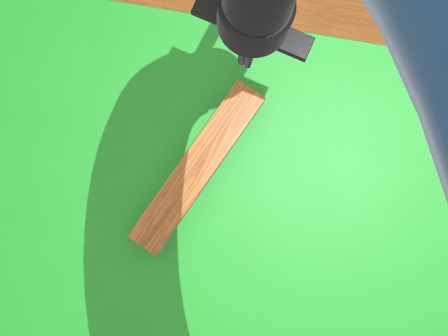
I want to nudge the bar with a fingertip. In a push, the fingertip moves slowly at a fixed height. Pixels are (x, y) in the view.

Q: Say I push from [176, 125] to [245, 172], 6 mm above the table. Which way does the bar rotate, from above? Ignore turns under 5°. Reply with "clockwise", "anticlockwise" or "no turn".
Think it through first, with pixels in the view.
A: In the view, it goes mostly right.
The center of mass is at [197, 167].
The push's line passes above the center of mass.
Pushing right, above the center of mass, turns it clockwise.
Answer: clockwise
